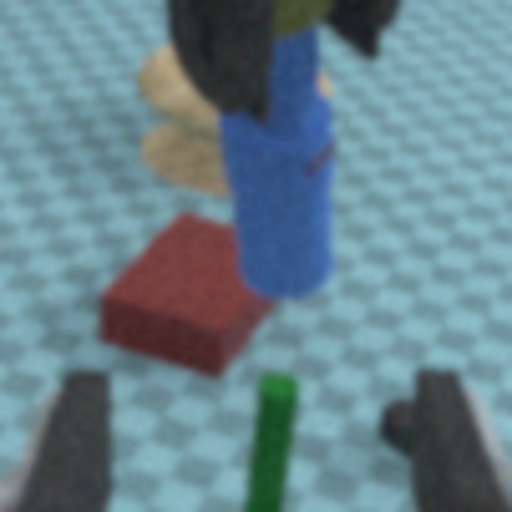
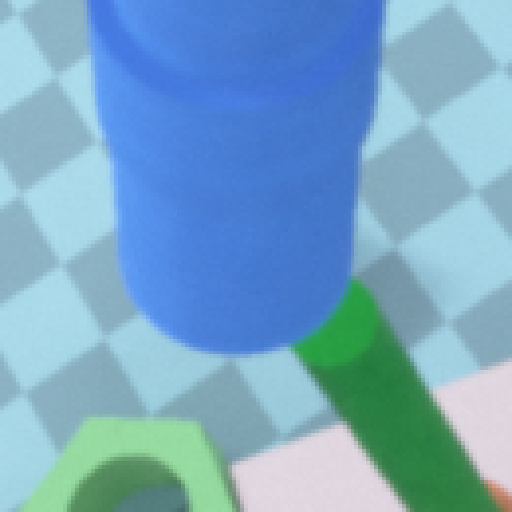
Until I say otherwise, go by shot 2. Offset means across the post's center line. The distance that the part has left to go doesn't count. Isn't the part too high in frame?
No
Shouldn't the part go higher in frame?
Yes
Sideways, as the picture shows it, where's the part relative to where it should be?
Too far left
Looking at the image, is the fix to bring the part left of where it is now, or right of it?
The fix is to bring it right.
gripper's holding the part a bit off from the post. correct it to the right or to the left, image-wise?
to the right
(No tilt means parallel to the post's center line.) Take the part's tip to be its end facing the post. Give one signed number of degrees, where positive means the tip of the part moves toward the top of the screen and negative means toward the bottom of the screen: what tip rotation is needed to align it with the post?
5
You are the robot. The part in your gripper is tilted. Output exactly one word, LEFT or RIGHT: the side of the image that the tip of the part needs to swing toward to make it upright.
RIGHT
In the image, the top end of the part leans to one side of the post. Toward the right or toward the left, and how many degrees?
Toward the right, 15°
